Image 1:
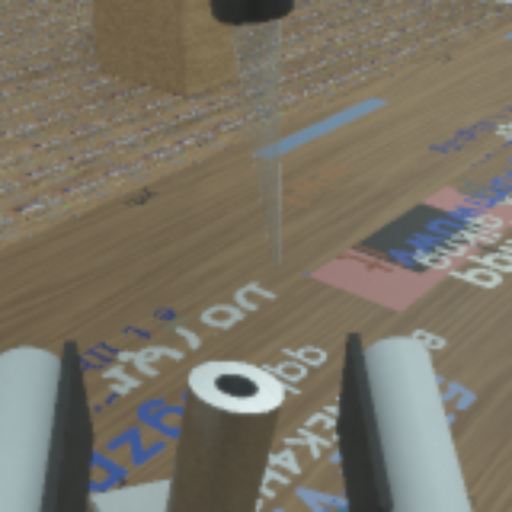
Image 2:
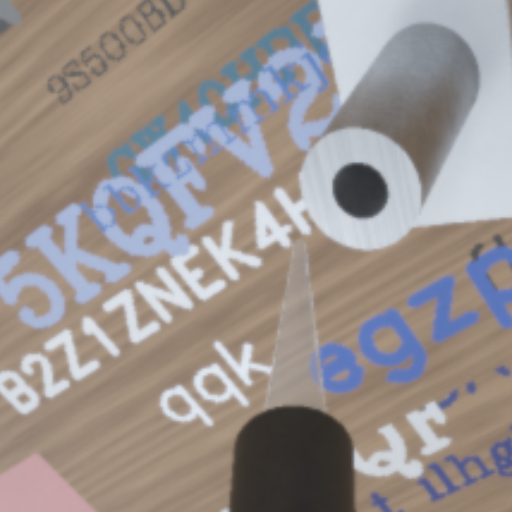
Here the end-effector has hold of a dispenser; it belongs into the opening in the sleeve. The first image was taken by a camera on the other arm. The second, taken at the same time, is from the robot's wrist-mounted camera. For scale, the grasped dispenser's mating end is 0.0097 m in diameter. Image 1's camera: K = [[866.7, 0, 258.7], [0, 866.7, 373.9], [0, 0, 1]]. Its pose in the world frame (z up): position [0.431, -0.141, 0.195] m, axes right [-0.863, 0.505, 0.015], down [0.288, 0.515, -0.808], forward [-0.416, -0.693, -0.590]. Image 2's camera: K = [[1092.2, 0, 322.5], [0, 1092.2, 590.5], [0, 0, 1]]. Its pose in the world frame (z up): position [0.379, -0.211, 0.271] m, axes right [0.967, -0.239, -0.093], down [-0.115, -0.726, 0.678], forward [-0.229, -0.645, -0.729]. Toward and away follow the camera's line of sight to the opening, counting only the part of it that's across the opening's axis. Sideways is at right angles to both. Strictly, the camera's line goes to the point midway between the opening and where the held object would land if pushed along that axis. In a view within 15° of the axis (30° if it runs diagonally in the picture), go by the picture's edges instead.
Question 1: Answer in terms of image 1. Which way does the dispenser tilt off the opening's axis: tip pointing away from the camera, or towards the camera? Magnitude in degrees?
5° away

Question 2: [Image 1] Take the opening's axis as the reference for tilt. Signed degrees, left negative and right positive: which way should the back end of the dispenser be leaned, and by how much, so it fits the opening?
+16°

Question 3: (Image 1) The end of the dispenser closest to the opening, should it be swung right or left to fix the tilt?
It should be swung left.

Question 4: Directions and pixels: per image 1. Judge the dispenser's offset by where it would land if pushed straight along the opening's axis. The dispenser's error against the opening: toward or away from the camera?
Toward

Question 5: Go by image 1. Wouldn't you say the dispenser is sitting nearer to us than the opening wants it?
Yes
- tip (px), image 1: (277, 262)
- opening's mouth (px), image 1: (236, 385)
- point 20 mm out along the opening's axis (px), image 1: (251, 315)
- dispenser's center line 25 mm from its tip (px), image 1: (266, 152)
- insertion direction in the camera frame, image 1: [-0.19, 0.85, 0.49]
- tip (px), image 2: (299, 244)
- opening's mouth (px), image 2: (360, 191)
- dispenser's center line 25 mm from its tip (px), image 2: (297, 332)
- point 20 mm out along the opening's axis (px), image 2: (330, 240)
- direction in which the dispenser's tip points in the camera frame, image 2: [0.00, -0.74, 0.67]
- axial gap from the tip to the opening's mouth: 37.7 mm
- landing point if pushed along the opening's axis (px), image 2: (360, 148)
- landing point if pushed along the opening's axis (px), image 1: (245, 404)
